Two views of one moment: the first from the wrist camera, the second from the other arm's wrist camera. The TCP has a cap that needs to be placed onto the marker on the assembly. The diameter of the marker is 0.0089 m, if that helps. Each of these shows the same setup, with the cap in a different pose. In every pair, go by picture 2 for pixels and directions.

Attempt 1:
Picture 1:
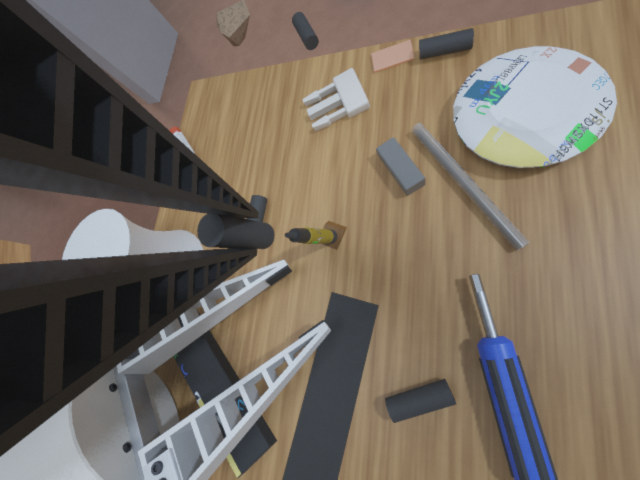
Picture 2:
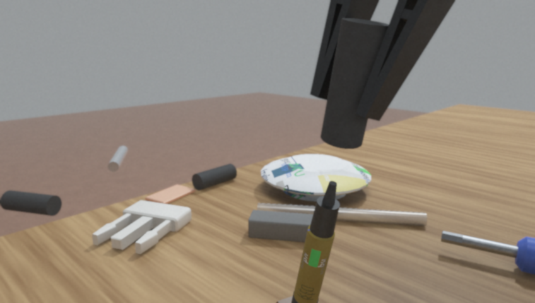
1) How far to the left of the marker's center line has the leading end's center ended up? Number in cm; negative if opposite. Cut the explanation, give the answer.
0.1
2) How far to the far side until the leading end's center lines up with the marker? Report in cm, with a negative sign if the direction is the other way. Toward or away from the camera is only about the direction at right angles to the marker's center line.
0.3
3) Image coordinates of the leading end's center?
(341, 140)

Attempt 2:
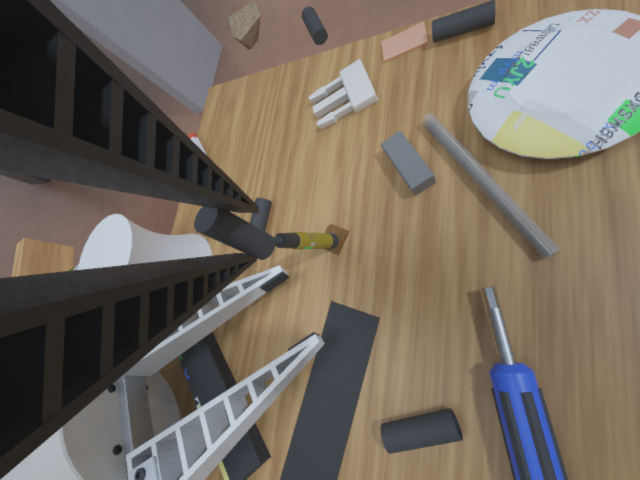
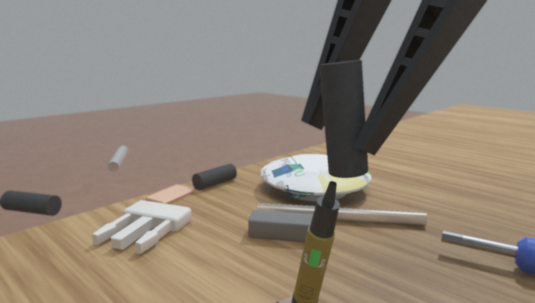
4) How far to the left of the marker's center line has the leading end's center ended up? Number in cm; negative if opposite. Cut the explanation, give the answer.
-0.4
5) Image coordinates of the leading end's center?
(348, 172)

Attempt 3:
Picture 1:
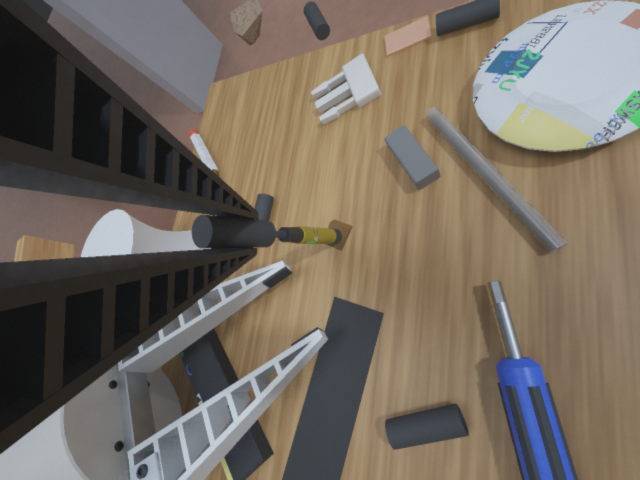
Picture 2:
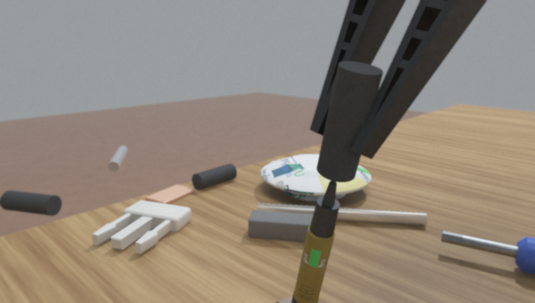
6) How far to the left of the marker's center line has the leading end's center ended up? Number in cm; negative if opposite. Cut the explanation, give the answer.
0.0
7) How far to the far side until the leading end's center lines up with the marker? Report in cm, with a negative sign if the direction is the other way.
0.0
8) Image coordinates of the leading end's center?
(335, 172)

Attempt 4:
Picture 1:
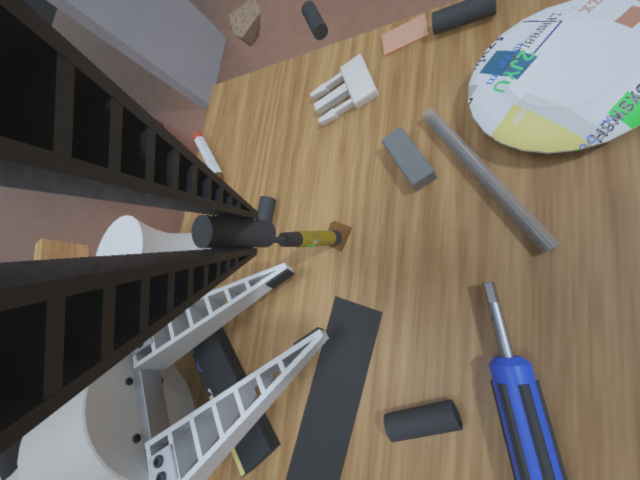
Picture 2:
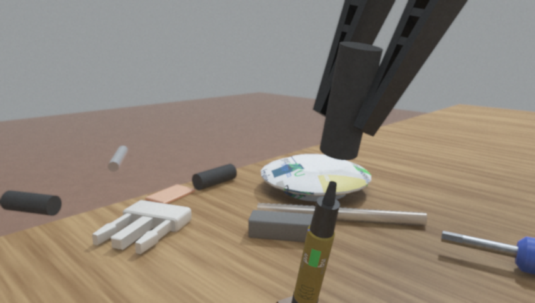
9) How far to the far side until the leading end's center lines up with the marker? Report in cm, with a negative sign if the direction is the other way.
-0.6
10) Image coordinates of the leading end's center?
(338, 152)

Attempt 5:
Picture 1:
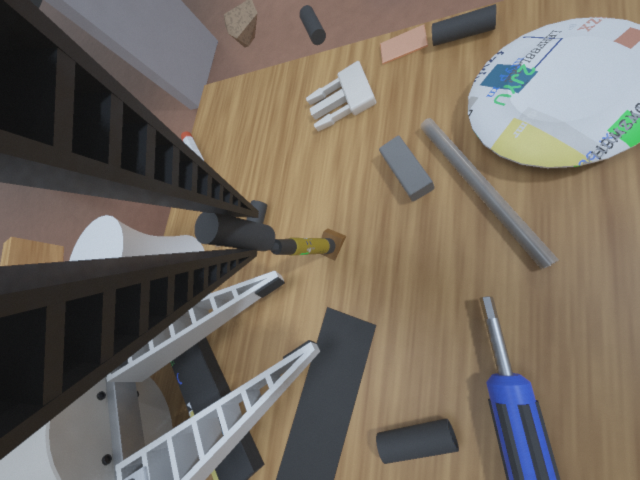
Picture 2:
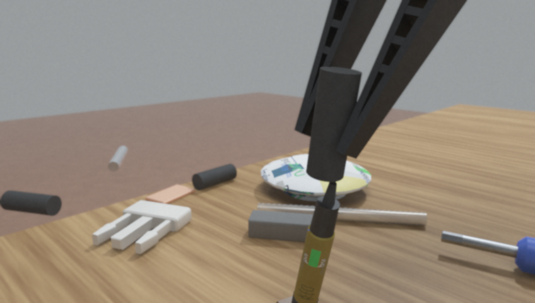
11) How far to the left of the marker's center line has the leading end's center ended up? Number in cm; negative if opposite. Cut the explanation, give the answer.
0.3
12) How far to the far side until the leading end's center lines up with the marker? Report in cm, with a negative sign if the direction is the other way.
-0.3
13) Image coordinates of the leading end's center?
(324, 174)
